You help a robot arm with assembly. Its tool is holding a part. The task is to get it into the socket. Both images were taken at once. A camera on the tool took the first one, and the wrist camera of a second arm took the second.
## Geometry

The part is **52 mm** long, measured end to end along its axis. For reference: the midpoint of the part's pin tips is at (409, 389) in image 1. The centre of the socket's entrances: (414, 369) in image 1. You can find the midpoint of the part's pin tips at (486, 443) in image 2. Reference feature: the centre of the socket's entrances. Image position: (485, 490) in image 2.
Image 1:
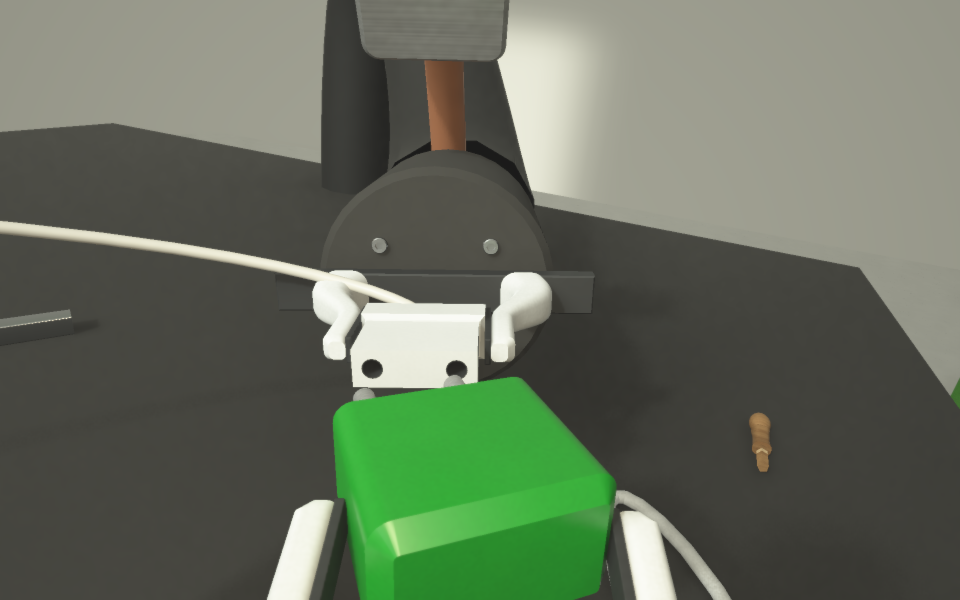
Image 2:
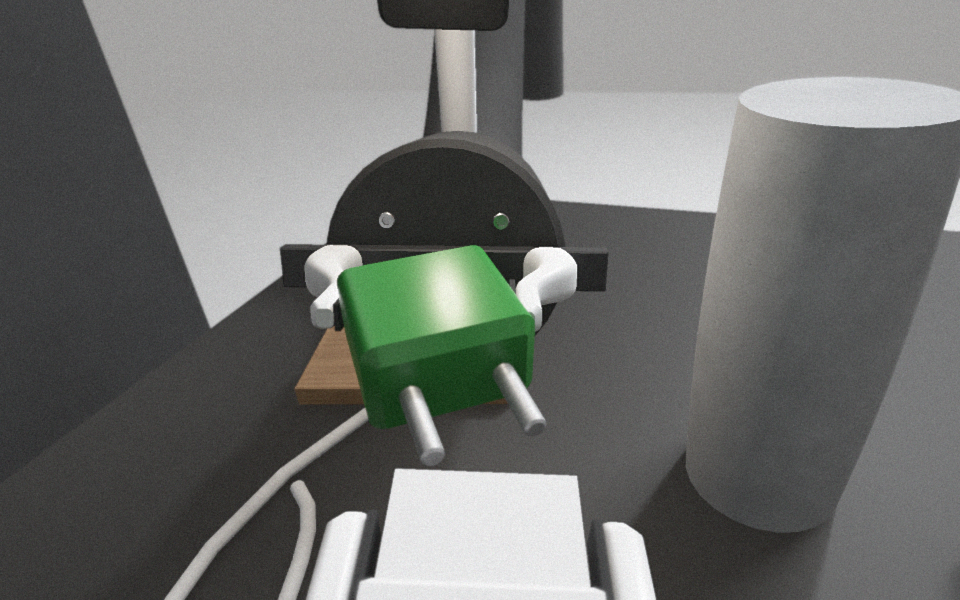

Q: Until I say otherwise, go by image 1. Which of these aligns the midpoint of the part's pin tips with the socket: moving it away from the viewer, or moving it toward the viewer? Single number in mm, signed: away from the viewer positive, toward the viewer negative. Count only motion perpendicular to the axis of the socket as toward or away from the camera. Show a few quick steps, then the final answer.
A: Image 1: leading end at (409, 389), socket at (414, 369)
Image 2: leading end at (486, 443), socket at (485, 490)
Let g be the gap along the axis, d the offset away from image 1's camera, and s the offset to the right in image 1
s ≈ 0.1 mm
In image 1 it looks 4.3 mm out along the axis: 0.46 g + 0.89 d = 4.3
In image 2 it looks 7.8 mm out along the axis: 0.81 g - 0.57 d - 0.16 s = 7.8
Solving: g = 9.6 mm, d = -0.1 mm
=> +0.1

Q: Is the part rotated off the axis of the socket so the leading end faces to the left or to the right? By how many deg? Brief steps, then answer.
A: Leading end at (409, 389)
50 mm back along its center line: (501, 566)
If it were straight, that would be at (357, 576)
The difference has a component of 137.9 px to the right
At about 7.62 px/mm, that's 137.9 / 7.62 = 18.1 mm
Its rear end leans asin(18.1 / 50) = 21° that way, so its leading end points to the left
=> Left, 21°

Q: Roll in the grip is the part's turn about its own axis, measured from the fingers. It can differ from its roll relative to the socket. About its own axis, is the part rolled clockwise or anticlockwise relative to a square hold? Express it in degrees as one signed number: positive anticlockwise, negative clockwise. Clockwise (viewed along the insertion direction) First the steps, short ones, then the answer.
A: Across its leading end, its midline runs from (353, 398) to (461, 381)
Square in the fingers, that would run from (353, 398) to (461, 381)
So it's rolled about 0°
=> 0

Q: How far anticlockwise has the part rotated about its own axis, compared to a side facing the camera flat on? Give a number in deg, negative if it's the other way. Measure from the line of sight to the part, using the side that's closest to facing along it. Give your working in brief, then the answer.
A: Across its leading end, its midline runs from (353, 398) to (461, 381)
Square to the camera, that would run from (358, 416) to (457, 363)
So it's rolled about 23° clockwise
=> -23

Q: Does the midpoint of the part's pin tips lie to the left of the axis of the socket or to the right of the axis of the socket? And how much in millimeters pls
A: Right, 0.1 mm
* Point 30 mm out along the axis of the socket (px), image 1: (393, 445)
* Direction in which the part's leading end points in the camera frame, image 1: [-0.35, -0.34, 0.87]
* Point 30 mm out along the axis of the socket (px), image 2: (489, 364)
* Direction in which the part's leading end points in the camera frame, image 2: [0.34, 0.53, -0.78]
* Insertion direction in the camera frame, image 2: [-0.04, 0.58, -0.81]
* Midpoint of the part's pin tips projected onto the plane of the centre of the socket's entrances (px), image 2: (484, 490)
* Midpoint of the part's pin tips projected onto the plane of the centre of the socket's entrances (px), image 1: (414, 369)

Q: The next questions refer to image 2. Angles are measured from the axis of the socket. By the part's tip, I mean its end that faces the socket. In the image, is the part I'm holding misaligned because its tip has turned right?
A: Yes

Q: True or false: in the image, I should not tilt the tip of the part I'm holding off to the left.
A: False
